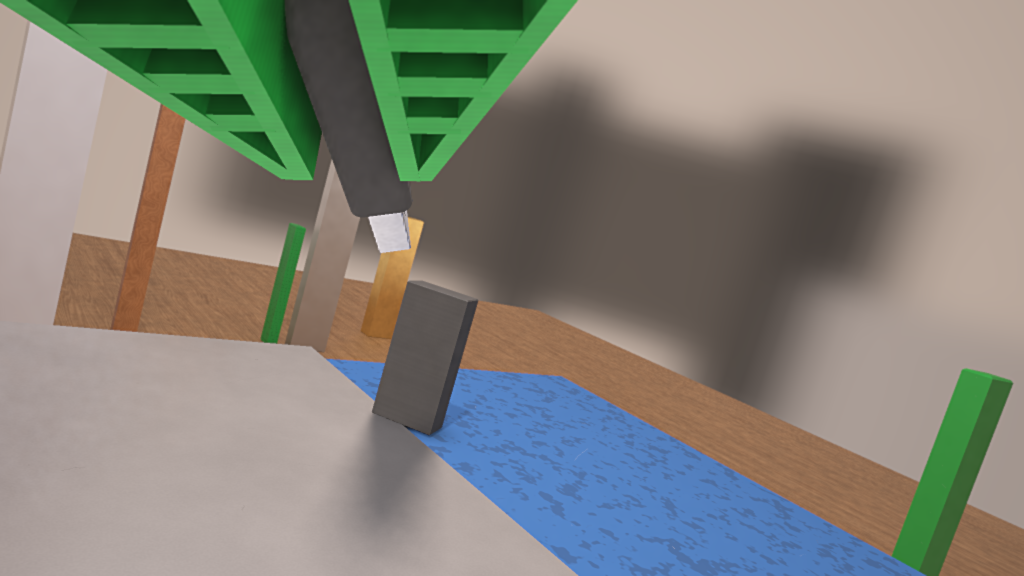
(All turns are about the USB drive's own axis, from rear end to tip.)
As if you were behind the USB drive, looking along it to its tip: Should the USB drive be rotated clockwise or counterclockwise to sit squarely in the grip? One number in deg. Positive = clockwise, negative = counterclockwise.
10

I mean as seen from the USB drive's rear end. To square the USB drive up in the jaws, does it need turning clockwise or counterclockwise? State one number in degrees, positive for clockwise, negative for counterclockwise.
10

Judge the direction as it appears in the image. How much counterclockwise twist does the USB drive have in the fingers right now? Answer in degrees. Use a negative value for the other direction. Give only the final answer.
10

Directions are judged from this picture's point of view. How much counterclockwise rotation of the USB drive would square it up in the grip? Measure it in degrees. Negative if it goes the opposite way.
-10
